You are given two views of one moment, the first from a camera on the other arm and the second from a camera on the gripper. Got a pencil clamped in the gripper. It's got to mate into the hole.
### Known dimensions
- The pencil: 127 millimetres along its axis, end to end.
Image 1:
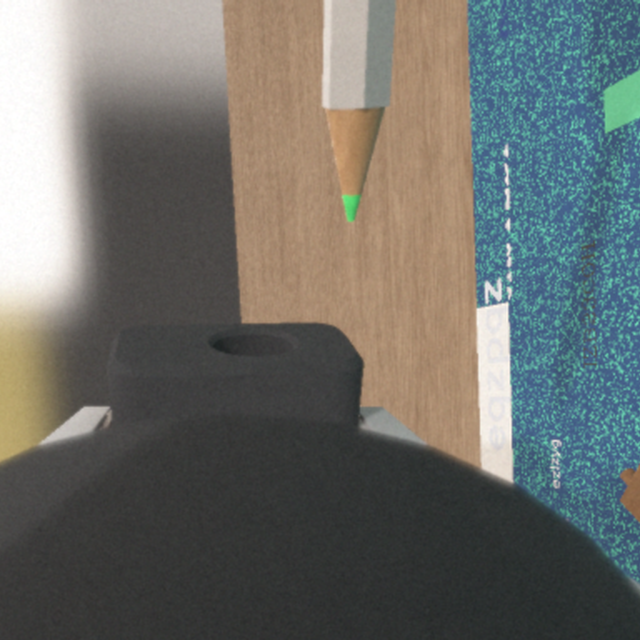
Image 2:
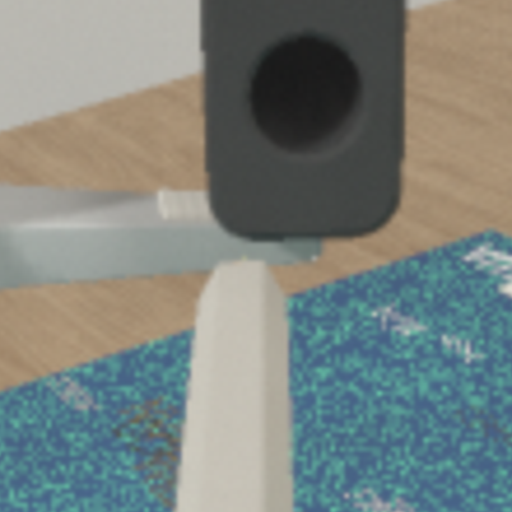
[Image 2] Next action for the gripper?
Tilt the pencil's back end 2° right and 3° down in the image, pivoting on its leading end. Move the pencil 8 mm right and 13 mm up in the image. Then guide it straight in.
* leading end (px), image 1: [351, 220]
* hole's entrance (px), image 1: [253, 341]
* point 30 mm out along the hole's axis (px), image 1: [257, 144]
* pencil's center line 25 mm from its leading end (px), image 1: [358, 18]
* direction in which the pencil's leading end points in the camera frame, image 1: [0.04, 0.88, 0.48]
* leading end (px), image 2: [243, 263]
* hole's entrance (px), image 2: [307, 98]
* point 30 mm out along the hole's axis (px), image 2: [322, 167]
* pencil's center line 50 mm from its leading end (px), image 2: [238, 408]
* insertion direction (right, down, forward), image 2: [-0.02, -0.53, 0.85]
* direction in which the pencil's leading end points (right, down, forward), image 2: [0.02, -0.49, 0.87]
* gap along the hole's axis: 20 mm
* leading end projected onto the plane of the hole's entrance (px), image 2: [239, 211]
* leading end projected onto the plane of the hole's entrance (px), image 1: [340, 356]

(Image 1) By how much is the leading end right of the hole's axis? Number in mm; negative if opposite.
+14

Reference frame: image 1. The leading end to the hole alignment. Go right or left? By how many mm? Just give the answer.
left, 14 mm

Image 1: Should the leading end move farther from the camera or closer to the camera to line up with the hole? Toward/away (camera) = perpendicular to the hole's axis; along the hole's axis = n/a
farther

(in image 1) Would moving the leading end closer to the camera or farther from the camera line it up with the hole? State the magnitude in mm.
farther, 6 mm

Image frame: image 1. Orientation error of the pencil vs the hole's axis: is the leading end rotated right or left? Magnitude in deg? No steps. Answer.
right, 2°
